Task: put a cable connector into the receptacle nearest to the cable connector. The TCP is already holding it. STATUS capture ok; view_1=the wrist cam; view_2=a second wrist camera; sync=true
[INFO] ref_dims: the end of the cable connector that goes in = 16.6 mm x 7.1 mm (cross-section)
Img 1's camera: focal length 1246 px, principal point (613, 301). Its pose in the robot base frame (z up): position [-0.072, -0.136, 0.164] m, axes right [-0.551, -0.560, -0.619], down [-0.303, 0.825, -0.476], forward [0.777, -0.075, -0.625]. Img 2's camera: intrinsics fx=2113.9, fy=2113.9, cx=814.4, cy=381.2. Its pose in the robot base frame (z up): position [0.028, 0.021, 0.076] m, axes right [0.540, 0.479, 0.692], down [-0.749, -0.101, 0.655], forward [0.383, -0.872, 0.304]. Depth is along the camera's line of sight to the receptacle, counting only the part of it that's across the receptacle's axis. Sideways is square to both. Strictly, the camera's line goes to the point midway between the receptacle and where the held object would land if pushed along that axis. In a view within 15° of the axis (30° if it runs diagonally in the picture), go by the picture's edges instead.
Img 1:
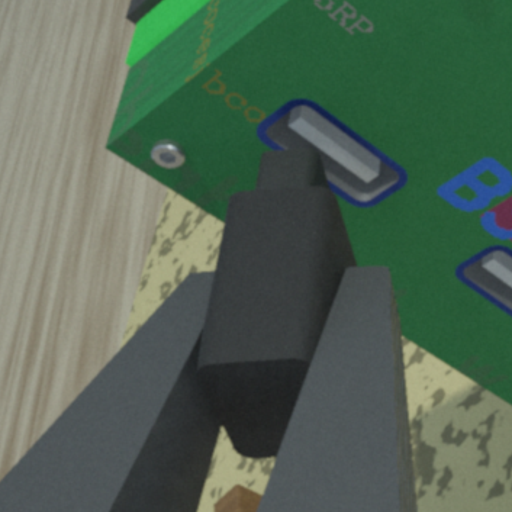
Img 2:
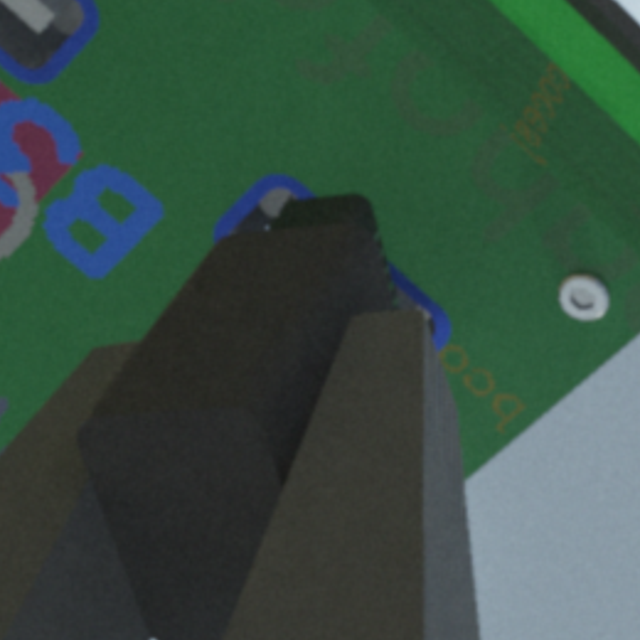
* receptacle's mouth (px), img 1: (334, 155)
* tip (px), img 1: (304, 196)
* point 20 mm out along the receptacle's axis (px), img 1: (318, 273)
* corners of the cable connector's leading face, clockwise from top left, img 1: (258, 150), (317, 146), (346, 238), (292, 242)
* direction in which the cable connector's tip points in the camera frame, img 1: [-0.05, -0.77, 0.64]
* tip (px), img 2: (351, 292)
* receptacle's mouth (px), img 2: (333, 283)
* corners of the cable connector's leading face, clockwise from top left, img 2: (279, 198), (369, 190), (421, 381), (335, 388)
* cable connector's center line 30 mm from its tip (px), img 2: (218, 509)
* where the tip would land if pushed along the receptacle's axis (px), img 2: (371, 260)
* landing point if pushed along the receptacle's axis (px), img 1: (308, 166)
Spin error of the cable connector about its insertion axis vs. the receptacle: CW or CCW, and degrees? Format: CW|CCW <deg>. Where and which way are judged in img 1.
CW 36
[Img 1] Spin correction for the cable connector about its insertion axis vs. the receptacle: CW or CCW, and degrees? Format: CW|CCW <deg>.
CCW 36
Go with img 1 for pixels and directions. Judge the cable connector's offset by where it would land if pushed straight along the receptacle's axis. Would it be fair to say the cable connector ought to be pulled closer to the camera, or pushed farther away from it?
pulled
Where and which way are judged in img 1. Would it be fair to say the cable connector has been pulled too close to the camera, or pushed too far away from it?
pushed
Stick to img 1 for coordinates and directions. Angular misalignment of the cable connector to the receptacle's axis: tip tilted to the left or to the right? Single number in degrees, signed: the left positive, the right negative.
0
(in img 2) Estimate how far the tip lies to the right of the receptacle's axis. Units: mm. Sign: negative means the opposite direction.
1.6
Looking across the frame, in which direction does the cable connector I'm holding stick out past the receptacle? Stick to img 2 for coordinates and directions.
To the right.
